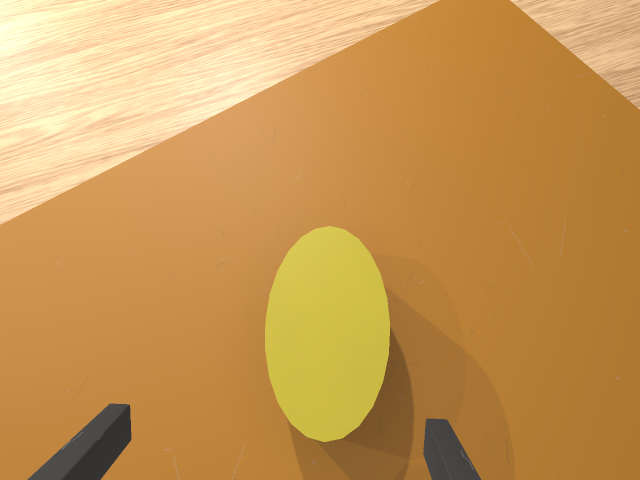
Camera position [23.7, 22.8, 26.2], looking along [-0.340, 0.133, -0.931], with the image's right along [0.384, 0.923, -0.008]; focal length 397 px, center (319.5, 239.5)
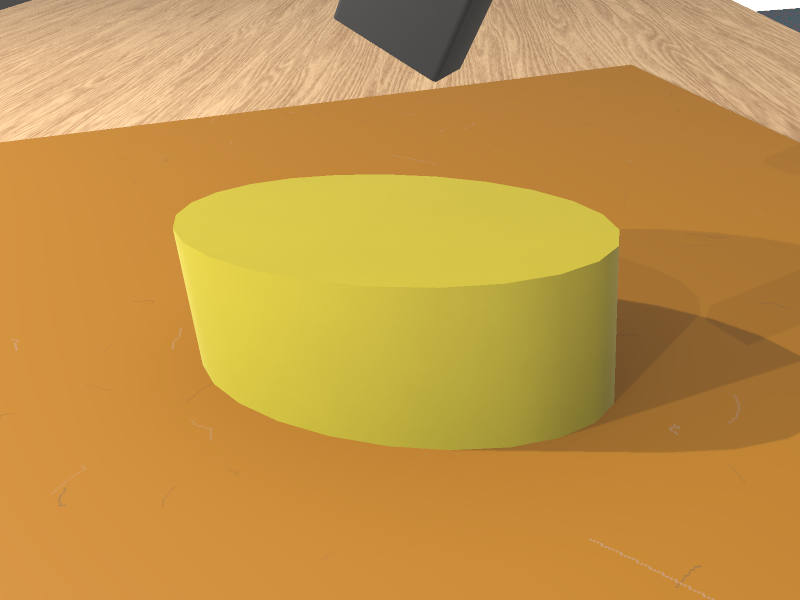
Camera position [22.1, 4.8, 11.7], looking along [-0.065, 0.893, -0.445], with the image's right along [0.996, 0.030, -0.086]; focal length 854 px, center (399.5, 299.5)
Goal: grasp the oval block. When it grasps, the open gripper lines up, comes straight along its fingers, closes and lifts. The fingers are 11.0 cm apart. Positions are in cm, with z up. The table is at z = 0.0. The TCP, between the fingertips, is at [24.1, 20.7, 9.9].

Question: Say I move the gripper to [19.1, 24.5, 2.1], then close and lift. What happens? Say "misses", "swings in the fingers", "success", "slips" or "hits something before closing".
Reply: success

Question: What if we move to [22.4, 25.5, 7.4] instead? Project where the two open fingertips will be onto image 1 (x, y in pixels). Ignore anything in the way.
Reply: [247, 338] and [485, 348]

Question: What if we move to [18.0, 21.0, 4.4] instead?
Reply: [154, 304] and [351, 312]
